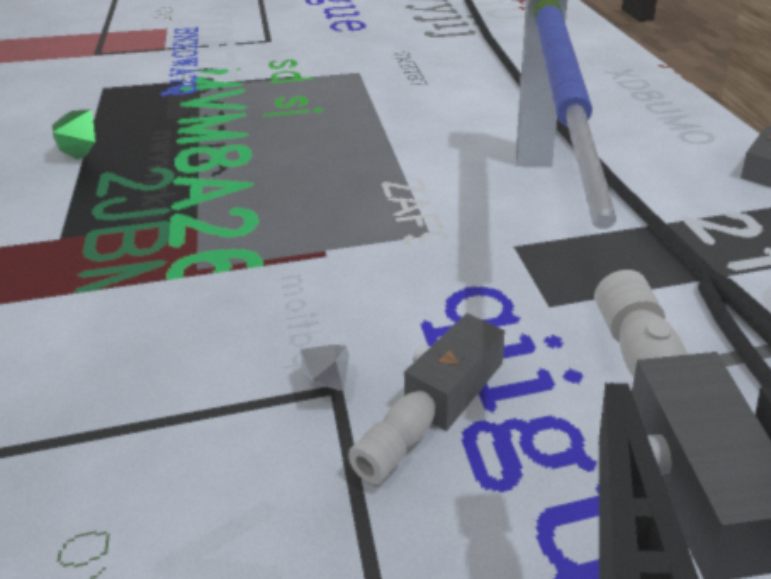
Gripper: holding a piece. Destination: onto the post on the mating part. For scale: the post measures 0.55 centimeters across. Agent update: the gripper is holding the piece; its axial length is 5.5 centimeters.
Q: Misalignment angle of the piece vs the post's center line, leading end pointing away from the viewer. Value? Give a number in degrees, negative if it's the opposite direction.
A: -4

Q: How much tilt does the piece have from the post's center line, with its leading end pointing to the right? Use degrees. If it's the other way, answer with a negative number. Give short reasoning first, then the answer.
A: Leading end at [620, 290]
50 mm back along its center line: [741, 517]
If it were straight, that would be at [681, 517]
The difference has a component of 59.1 px to the right
At about 7.21 px/mm, that's 59.1 / 7.21 = 8.2 mm
Its back end leans asin(8.2 / 50) = 9° that way, so its leading end points to the left
Answer: -9

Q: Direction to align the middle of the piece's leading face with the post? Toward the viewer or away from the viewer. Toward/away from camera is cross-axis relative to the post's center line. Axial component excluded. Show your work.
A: Leading end at [620, 290], post at [604, 221]
Gap along the axis ≈ 21.7 mm
Pushed straight on, it lands at [603, 228]
Its miss has a component of 6.3 px away from the viewer
Scale that way ≈ 3.71 px/mm
Offset = 6.3 / 3.71 = 1.7 mm
Answer: Toward
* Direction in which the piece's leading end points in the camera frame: [-0.16, -0.47, 0.87]
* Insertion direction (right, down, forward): [0.02, -0.46, 0.89]
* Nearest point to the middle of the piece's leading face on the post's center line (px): [621, 283]
